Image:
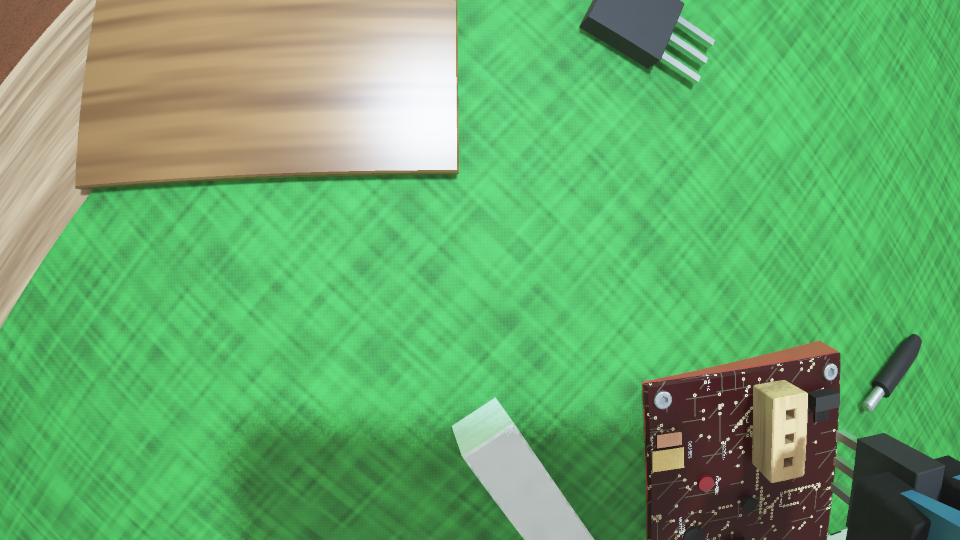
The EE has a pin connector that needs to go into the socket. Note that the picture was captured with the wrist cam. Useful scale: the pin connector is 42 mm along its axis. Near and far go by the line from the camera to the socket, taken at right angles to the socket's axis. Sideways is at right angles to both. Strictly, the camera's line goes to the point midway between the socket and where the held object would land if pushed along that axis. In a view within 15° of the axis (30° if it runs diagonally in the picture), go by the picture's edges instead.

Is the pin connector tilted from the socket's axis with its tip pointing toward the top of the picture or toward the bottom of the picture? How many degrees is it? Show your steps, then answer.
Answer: Tip at [836, 460]
10 mm back along its center line: [854, 472]
If it were straight, that would be at [853, 473]
The difference has a component of 0.9 px toward the top of the picture
At about 3.74 px/mm, that's 0.9 / 3.74 = 0.2 mm
Its tail end leans asin(0.2 / 10) = 1° that way, so its tip points toward the bottom of the picture
So: 1 degree down
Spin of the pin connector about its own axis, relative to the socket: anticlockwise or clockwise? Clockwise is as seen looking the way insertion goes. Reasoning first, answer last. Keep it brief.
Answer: Across its tip, its midline runs from [833, 489] to [839, 430]
Matched to the socket, that would run from [834, 489] to [838, 430]
So it's rolled about 2° clockwise
So: Clockwise
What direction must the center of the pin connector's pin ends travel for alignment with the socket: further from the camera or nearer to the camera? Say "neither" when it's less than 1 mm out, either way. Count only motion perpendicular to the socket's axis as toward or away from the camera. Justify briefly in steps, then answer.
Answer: Tip at [836, 460], socket at [790, 439]
Gap along the axis ≈ 17.9 mm
Pushed straight in, it lands at [809, 439]
Its miss has a component of 16.1 px further from the camera
Scale that way ≈ 2.47 px/mm
Offset = 16.1 / 2.47 = 6.5 mm
So: Nearer
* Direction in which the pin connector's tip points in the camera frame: [0.09, -0.03, 1.00]
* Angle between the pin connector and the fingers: 1 degree
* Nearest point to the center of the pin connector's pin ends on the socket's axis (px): [816, 460]
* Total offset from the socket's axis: 7.4 mm
